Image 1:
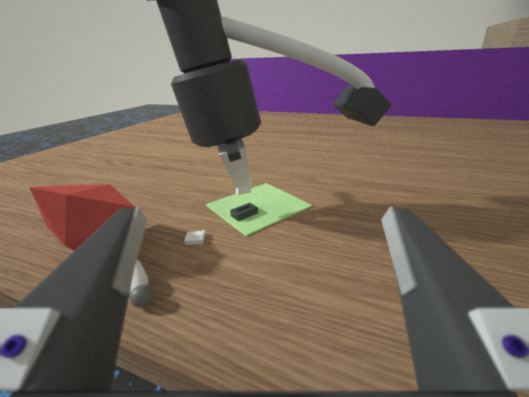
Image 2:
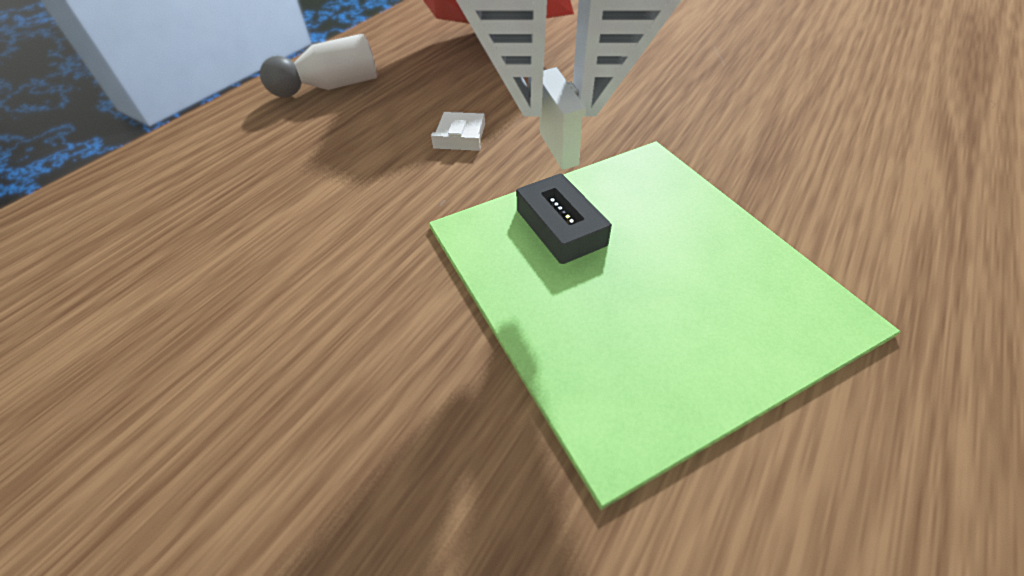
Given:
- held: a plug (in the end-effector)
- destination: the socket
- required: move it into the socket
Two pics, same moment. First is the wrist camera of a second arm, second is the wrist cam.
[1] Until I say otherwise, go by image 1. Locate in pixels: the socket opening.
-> [244, 208]

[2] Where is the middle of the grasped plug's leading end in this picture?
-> [243, 193]

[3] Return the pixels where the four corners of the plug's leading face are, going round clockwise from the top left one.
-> [235, 193], [249, 190], [251, 192], [237, 195]

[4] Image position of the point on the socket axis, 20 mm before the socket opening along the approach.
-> [242, 191]

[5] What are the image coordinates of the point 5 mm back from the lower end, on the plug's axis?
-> [243, 188]

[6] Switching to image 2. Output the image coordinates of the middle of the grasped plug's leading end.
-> [558, 149]

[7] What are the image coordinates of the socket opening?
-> [562, 205]

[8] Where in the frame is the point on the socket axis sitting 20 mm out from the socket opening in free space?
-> [566, 141]

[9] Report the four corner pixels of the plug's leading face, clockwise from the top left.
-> [539, 133], [556, 128], [579, 165], [562, 171]

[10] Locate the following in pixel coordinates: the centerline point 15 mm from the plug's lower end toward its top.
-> [559, 93]

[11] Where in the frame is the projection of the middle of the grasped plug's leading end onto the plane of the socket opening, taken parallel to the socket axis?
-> [556, 207]

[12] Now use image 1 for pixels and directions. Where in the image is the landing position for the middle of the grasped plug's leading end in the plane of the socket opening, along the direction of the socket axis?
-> [244, 209]

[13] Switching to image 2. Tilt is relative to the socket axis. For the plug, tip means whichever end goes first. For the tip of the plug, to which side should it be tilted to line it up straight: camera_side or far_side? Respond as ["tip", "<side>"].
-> ["tip", "camera_side"]

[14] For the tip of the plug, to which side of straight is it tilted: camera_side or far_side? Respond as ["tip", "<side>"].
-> ["tip", "far_side"]

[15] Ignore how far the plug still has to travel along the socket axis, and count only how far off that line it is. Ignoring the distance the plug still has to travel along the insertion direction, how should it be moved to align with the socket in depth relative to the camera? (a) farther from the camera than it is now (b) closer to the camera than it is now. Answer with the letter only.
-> a

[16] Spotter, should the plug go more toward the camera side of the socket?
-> No

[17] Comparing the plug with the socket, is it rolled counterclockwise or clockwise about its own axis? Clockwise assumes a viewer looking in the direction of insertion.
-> Clockwise

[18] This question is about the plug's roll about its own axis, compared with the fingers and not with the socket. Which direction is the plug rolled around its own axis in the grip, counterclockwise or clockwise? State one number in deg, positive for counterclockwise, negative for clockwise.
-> 19
